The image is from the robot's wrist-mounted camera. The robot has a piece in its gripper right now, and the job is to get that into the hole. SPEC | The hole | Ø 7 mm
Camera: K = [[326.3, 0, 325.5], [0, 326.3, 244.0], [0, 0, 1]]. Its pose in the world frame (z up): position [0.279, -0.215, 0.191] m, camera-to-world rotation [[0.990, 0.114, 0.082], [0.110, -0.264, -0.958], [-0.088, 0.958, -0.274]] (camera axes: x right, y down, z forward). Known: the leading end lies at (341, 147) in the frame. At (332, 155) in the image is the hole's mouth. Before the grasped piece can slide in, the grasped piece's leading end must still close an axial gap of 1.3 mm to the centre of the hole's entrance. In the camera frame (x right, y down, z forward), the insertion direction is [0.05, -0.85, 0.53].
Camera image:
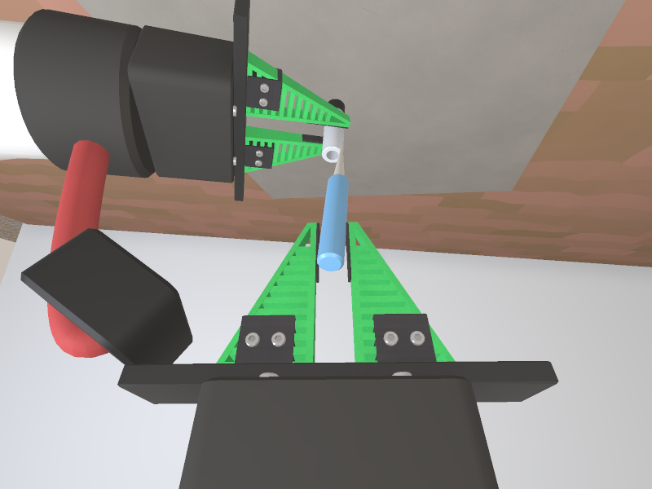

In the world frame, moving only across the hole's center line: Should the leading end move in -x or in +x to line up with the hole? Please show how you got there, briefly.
Move right ≈ -5.0 mm, along [0.99, 0.11, -0.03]
Move away from the camera ≈ 7.0 mm, along [0.12, -0.96, 0.27]
x: -5.0 × 0.99 + 7.0 × 0.12 = -4.1 mm
So: -x
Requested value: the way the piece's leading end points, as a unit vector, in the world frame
[0.06, -0.49, -0.87]
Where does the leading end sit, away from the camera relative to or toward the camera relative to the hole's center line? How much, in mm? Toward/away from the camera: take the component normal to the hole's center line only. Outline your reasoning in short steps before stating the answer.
Leading end at (341, 147), hole at (332, 155)
Gap along the axis ≈ 1.3 mm
Pushed straight in, it lands at (341, 146)
Its miss has a component of 9.6 px toward the camera
Scale that way ≈ 1.37 px/mm
Offset = 9.6 / 1.37 = 7.0 mm
So: 7.0 mm toward
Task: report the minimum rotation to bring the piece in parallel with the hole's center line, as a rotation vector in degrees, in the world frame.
[13, 3, -1]
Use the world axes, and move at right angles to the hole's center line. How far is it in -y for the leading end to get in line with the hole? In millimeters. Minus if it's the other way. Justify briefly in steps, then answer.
Move right ≈ -5.0 mm, along [0.99, 0.11, -0.03]
Move away from the camera ≈ 7.0 mm, along [0.12, -0.96, 0.27]
y: -5.0 × 0.11 + 7.0 × -0.96 = -7.3 mm
So: 7.3
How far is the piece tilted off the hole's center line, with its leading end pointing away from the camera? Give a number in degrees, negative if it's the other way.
14
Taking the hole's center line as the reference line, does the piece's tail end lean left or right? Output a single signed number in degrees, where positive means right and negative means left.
-2
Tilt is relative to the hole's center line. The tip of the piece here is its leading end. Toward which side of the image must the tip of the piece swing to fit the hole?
Left
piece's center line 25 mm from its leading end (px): (339, 172)
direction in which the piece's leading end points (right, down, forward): [0.08, -0.70, 0.71]
